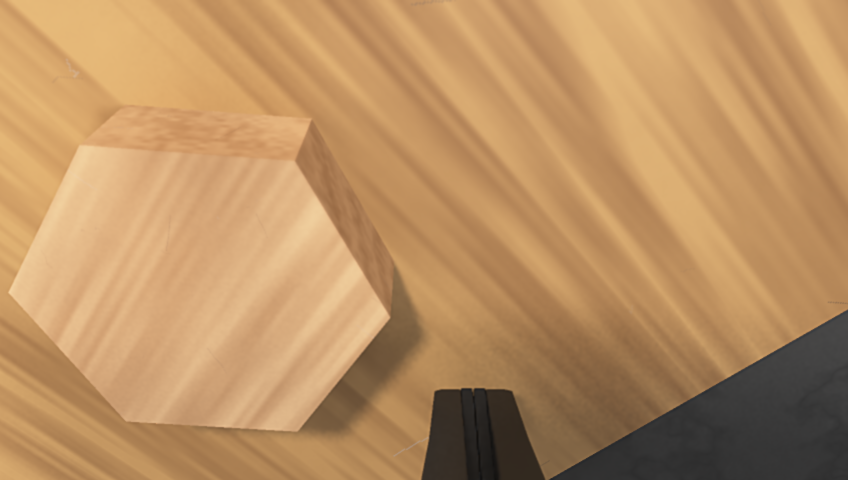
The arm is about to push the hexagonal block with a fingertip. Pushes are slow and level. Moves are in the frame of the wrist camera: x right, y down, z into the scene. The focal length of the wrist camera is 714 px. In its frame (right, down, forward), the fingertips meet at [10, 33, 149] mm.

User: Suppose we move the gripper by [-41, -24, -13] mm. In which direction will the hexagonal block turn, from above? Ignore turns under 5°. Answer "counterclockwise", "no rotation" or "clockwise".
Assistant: no rotation

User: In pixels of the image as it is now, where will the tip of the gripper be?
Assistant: [262, 288]

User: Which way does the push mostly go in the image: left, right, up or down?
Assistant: left

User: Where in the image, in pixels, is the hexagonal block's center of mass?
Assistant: [215, 275]
